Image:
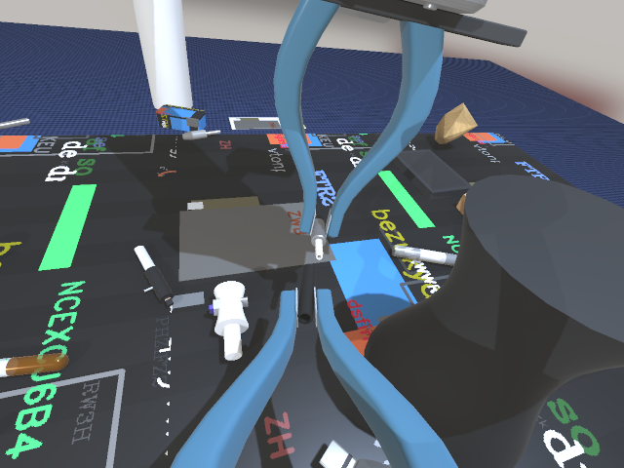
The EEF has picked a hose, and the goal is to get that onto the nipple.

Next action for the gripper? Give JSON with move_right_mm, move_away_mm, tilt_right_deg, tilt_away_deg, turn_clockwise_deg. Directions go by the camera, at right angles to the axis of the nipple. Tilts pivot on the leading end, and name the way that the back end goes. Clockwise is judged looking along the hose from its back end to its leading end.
{"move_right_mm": 5.2, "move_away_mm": -2.2, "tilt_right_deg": 3, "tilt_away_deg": -2, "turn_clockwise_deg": 0}
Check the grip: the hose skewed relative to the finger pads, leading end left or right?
right
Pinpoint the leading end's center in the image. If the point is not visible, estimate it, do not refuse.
[309, 268]
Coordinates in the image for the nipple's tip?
[319, 257]
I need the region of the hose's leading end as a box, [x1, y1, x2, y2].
[302, 263, 316, 274]
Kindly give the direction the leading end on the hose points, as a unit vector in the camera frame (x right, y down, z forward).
[0.05, -0.50, 0.87]
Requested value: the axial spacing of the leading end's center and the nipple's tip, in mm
7.6
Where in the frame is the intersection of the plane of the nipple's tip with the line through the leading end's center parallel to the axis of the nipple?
[309, 260]
